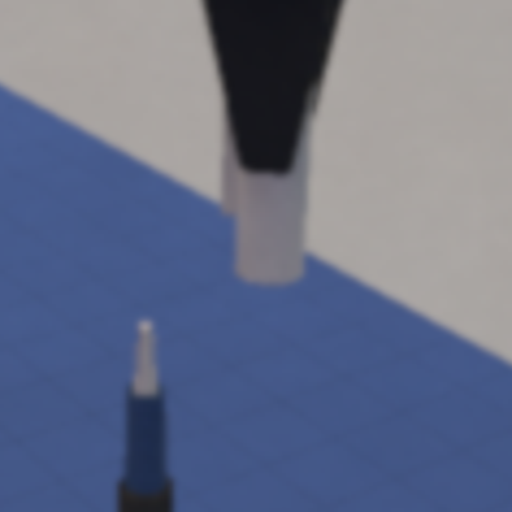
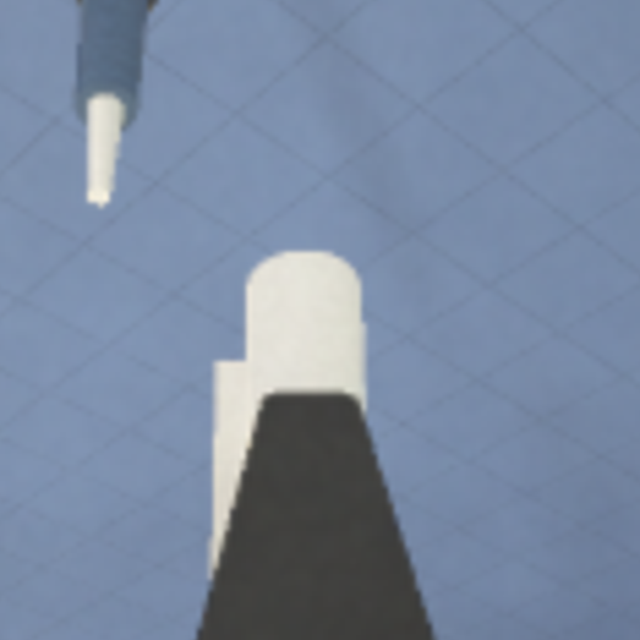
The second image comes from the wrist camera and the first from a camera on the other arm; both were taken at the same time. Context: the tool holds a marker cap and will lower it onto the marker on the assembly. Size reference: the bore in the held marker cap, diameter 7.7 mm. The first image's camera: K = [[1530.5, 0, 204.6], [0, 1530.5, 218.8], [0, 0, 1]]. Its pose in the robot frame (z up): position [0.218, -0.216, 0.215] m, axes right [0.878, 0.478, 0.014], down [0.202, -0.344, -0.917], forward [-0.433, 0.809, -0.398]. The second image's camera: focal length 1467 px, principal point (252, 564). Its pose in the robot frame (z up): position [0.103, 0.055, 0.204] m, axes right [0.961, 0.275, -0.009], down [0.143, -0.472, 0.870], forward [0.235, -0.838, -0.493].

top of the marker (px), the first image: (145, 325)
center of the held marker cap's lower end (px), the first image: (269, 273)
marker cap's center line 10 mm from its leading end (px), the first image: (272, 207)
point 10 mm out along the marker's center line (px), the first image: (145, 264)
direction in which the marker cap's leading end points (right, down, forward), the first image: [-0.03, 0.94, 0.35]
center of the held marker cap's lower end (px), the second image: (303, 288)
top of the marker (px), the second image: (98, 196)
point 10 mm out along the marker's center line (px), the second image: (91, 282)
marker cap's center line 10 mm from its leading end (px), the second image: (304, 379)
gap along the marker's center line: 10.7 mm
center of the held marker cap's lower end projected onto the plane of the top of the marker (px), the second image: (302, 195)
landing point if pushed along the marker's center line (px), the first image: (267, 339)
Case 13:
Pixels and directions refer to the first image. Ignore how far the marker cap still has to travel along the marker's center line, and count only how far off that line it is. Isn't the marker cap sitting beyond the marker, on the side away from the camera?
No
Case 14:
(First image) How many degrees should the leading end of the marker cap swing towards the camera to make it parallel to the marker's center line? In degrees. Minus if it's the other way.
-3
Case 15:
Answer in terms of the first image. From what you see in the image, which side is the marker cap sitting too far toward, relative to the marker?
The right
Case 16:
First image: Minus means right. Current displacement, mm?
-17.8 mm
